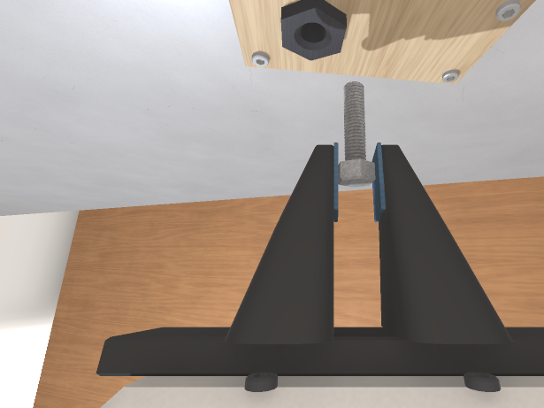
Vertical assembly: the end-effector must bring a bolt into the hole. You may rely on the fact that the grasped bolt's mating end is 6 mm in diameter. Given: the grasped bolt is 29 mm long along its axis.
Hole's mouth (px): (313, 37)
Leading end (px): (353, 86)
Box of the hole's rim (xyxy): [299, 26, 326, 46]
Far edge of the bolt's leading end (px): (353, 92)
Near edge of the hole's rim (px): (311, 26)
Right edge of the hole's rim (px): (326, 37)
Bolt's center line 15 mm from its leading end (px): (354, 134)
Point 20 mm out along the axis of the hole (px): (311, 105)
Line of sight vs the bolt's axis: 57 degrees
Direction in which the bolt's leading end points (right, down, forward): [0.00, -0.96, 0.26]
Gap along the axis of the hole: 8.3 mm
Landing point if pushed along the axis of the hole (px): (353, 62)
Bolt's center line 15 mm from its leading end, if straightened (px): (354, 134)
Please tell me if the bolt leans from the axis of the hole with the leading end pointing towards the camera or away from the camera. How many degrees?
0 degrees
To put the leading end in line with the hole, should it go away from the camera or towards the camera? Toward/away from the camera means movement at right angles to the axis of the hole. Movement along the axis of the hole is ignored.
Towards
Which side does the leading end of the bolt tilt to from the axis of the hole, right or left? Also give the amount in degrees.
0 degrees
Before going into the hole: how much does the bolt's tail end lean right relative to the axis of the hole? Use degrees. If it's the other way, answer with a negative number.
0
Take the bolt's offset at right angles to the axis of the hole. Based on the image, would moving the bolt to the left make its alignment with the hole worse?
No
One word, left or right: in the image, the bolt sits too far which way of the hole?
right
